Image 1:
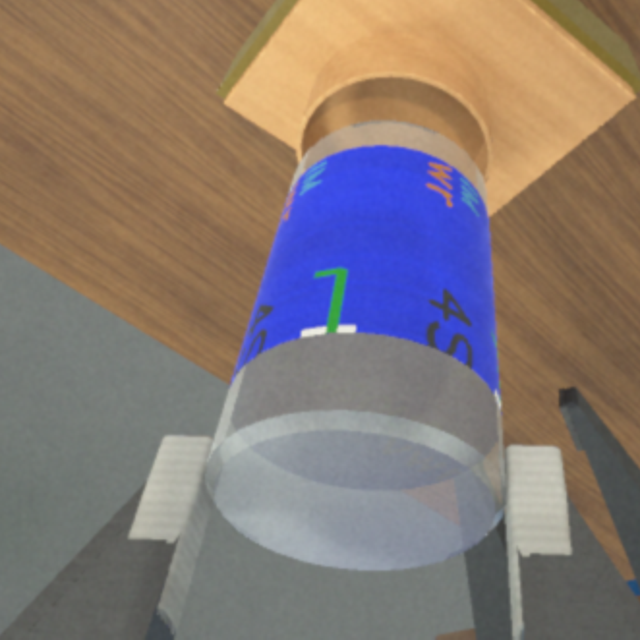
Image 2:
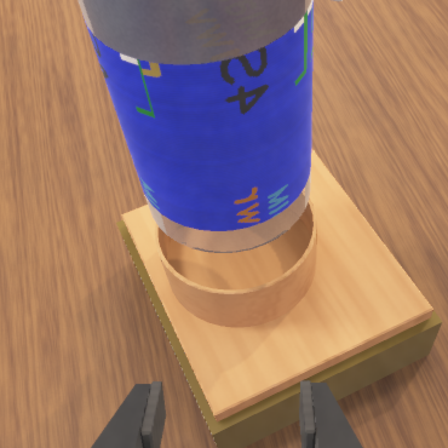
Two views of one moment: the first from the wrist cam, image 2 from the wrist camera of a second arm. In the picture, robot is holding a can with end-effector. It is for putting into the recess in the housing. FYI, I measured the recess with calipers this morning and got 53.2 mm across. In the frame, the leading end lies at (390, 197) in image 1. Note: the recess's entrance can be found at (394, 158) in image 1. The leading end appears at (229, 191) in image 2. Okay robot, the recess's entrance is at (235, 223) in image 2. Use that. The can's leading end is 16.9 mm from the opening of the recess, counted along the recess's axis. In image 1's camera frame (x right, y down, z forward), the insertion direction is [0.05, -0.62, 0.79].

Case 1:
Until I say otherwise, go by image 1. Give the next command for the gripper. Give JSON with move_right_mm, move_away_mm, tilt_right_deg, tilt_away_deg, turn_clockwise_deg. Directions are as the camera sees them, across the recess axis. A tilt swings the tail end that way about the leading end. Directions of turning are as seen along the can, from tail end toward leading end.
{"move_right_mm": -0.1, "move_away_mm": -0.2, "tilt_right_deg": 0, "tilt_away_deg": 0, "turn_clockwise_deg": 0}
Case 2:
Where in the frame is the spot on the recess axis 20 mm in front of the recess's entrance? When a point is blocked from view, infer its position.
(388, 204)
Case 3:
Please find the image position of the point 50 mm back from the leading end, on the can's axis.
(372, 351)
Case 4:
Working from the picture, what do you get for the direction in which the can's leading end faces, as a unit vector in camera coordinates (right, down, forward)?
[0.05, -0.61, 0.79]
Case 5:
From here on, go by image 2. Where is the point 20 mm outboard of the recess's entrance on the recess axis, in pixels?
(228, 183)
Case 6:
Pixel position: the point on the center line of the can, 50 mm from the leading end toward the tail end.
(207, 53)
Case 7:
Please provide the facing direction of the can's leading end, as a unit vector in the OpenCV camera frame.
[0.04, 0.53, 0.85]
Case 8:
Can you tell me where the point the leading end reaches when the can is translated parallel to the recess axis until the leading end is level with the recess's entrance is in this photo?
(235, 224)
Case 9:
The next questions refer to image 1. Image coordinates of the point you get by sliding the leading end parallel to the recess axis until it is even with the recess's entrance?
(394, 159)
